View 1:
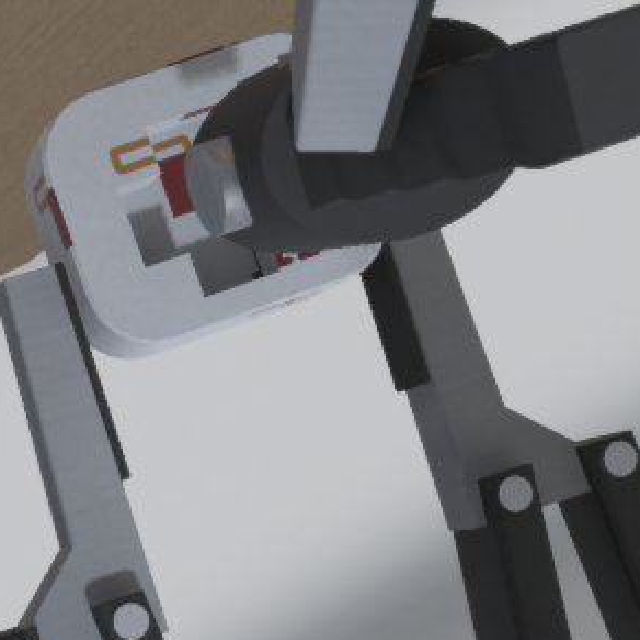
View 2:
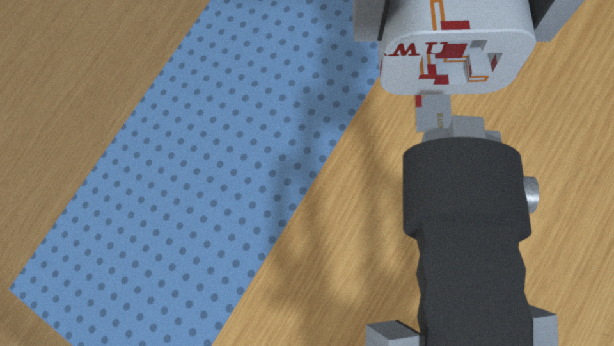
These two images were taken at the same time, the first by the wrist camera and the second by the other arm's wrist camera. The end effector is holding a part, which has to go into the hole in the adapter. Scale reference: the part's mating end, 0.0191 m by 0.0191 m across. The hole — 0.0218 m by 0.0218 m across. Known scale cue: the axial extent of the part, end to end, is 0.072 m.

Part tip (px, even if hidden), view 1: (288, 159)
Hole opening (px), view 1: (213, 199)
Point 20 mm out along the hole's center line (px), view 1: (255, 162)
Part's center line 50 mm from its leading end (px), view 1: (529, 97)
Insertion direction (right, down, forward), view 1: [-0.15, -0.02, 0.99]
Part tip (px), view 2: (459, 136)
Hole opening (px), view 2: (458, 63)
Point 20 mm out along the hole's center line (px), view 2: (466, 127)
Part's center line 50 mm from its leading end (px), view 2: (473, 329)
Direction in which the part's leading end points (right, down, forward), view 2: [0.09, -0.86, 0.50]
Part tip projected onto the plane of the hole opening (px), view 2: (450, 61)
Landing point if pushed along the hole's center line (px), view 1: (235, 203)
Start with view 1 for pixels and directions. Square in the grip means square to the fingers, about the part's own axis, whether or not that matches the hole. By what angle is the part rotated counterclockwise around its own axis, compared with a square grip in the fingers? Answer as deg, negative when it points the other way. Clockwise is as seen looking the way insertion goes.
+18.5
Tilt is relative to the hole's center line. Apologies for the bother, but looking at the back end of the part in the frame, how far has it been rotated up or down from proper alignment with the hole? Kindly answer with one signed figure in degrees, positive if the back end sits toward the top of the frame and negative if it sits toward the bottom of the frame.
-6.8°
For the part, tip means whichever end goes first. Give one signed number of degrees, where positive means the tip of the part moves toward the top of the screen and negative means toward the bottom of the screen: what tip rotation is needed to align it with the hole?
-6.8
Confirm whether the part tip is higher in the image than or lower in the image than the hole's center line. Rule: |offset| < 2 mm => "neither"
neither
